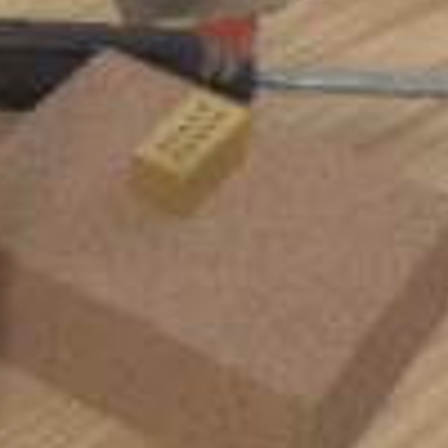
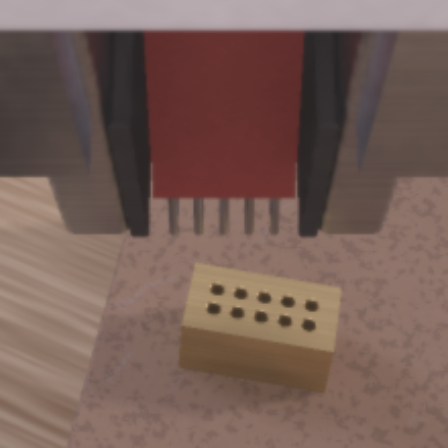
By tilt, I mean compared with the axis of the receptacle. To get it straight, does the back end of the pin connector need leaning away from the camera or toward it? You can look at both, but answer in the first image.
Toward the camera
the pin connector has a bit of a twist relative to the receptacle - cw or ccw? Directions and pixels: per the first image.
ccw
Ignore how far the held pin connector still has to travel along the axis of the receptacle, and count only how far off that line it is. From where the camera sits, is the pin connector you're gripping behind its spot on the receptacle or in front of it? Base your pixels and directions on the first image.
Behind
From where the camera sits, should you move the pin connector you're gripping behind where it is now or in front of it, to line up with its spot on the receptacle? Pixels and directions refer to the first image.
In front
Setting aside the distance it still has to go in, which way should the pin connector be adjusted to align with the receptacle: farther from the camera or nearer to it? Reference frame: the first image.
Nearer
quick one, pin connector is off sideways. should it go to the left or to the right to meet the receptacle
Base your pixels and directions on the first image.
to the left
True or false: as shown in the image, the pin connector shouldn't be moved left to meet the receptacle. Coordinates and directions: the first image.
False
